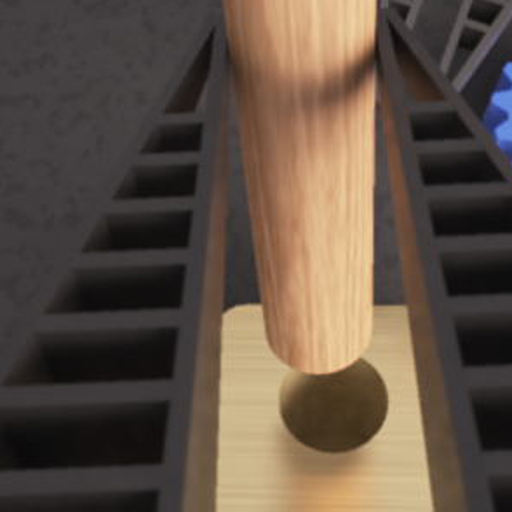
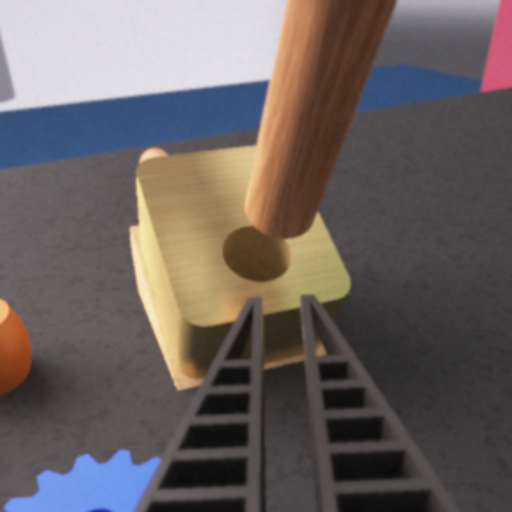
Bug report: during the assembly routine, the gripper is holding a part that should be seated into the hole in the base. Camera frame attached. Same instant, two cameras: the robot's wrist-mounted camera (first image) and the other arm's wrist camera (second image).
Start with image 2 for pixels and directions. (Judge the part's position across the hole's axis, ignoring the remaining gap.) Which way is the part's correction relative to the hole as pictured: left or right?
Left
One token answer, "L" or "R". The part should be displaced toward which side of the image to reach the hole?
L
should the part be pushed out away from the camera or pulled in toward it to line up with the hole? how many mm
pushed out away from the camera, 1.0 mm
